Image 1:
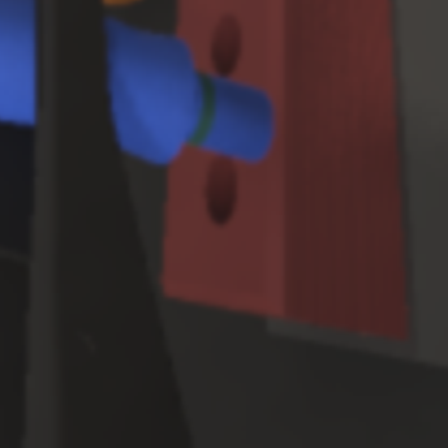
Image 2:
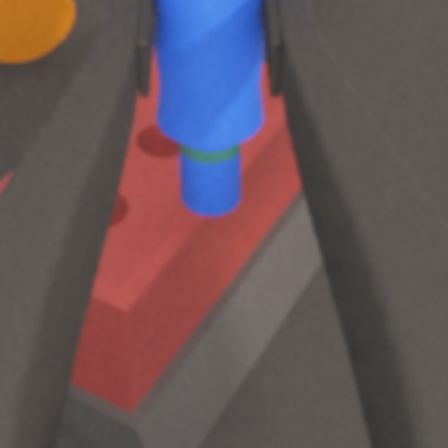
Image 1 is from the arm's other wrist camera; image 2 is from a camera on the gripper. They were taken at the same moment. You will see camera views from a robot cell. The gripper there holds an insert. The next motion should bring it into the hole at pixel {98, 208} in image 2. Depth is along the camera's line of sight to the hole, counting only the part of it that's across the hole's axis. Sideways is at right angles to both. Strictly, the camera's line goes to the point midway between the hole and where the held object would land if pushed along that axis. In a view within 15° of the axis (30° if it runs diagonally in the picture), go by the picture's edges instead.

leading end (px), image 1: (257, 125)
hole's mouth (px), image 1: (221, 187)
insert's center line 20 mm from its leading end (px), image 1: (113, 83)
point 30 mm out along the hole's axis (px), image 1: (12, 139)
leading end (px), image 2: (210, 197)
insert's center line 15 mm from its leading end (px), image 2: (209, 99)
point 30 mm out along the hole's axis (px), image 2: (86, 16)
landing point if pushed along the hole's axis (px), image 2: (211, 217)
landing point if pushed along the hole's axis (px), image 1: (281, 131)

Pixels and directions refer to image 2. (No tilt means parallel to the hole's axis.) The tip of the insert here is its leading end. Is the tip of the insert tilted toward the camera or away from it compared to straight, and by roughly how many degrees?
Toward the camera, 2°

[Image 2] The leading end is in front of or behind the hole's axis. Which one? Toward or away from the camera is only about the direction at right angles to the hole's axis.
in front

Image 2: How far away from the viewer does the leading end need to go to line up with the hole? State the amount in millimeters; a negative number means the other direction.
2.7

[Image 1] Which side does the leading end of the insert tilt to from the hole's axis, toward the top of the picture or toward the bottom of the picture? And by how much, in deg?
2 degrees down

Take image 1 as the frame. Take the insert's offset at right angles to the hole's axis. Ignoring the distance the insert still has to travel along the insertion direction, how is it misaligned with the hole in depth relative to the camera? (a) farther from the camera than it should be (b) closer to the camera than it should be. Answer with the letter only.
b
